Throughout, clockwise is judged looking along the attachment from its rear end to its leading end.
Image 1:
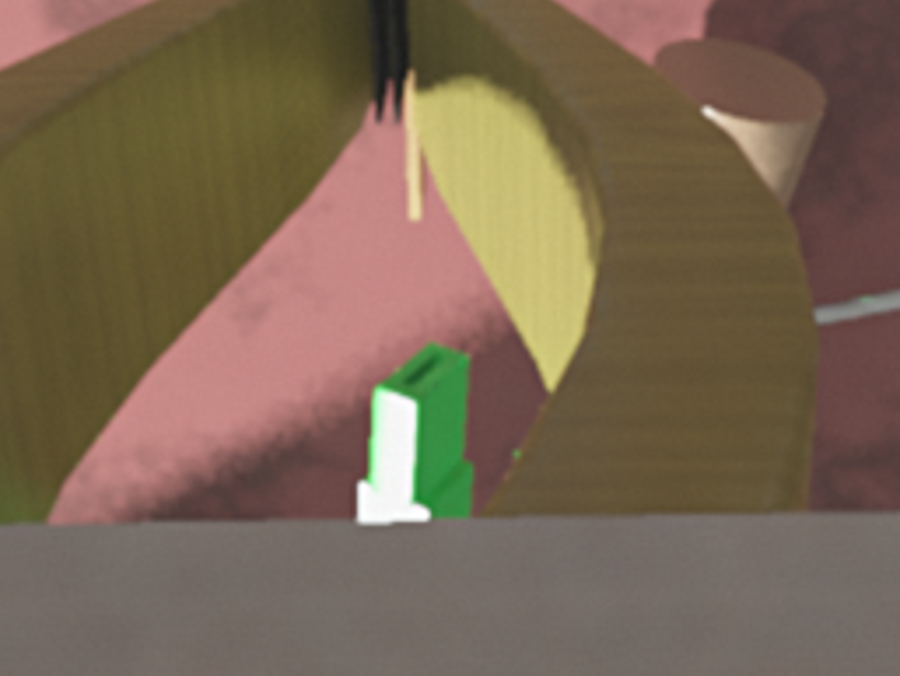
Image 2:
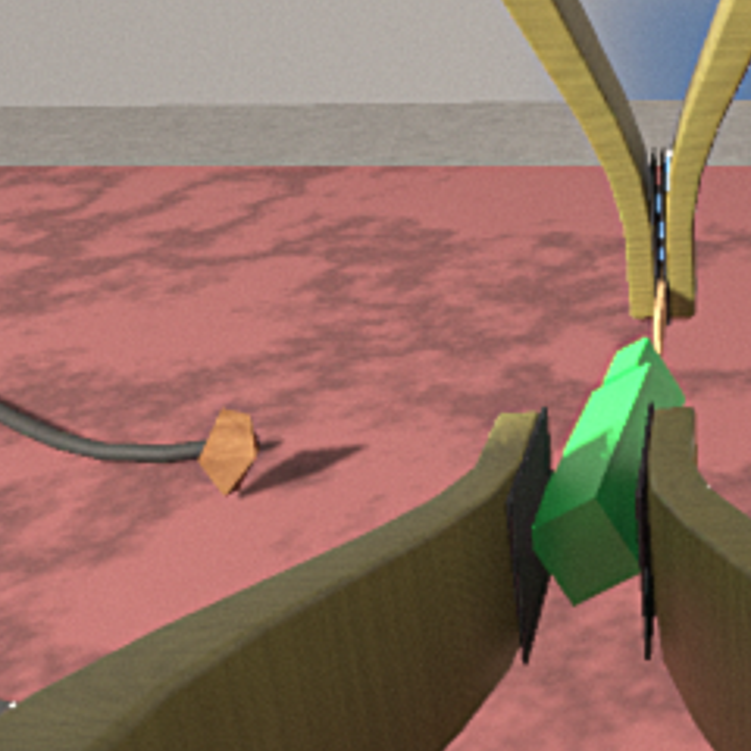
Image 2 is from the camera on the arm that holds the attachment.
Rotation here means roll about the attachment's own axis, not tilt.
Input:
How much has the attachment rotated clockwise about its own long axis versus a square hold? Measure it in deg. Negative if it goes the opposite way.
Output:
-28.1
